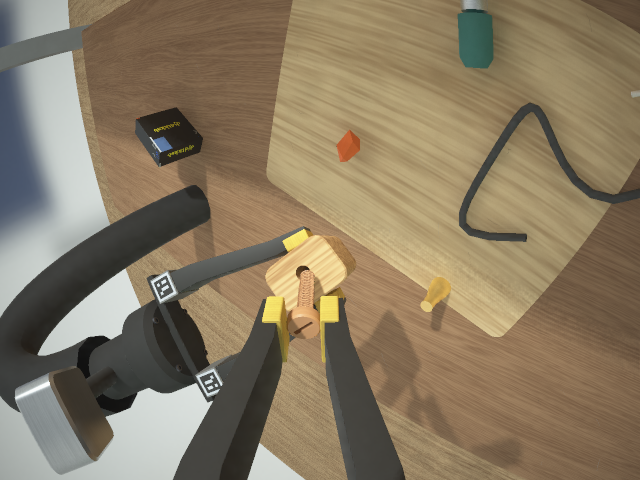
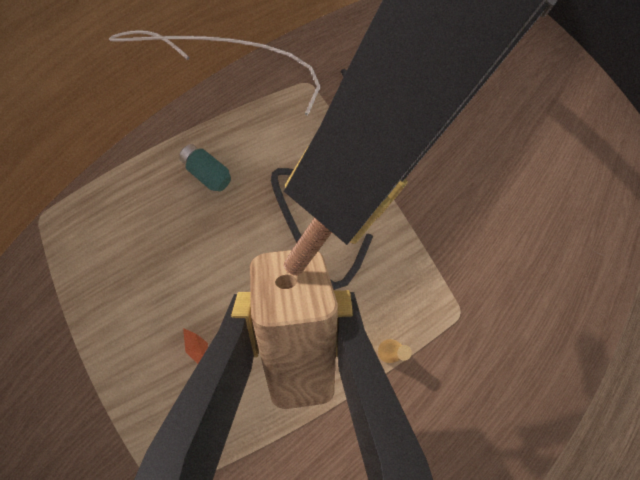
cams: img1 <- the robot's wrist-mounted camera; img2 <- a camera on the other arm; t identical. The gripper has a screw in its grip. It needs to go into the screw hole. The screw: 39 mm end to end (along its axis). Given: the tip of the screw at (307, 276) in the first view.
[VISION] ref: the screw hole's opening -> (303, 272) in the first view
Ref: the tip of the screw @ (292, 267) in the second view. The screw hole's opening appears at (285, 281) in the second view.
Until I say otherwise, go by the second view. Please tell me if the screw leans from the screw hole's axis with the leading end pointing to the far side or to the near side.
Far side
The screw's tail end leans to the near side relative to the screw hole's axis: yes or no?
Yes
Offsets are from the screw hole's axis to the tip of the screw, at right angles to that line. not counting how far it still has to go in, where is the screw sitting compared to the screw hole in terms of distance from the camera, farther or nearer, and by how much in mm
farther, 2 mm
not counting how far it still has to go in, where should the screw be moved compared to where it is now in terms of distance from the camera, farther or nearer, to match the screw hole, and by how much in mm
nearer, 2 mm
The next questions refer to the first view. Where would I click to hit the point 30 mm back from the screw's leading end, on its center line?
(304, 314)
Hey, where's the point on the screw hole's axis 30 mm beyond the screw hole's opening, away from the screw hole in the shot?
(287, 279)
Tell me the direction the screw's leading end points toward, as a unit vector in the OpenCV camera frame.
[0.01, -0.49, 0.87]
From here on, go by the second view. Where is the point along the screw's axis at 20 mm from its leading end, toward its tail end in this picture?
(318, 231)
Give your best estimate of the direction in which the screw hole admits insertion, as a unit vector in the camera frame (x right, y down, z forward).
[0.01, 0.83, 0.56]
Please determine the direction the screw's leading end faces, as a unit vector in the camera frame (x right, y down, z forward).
[-0.49, 0.66, 0.56]
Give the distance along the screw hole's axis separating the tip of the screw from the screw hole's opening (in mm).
5 mm
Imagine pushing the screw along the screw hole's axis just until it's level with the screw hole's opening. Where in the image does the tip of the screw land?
(293, 277)
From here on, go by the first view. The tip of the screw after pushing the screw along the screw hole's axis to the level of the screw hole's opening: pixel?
(309, 275)
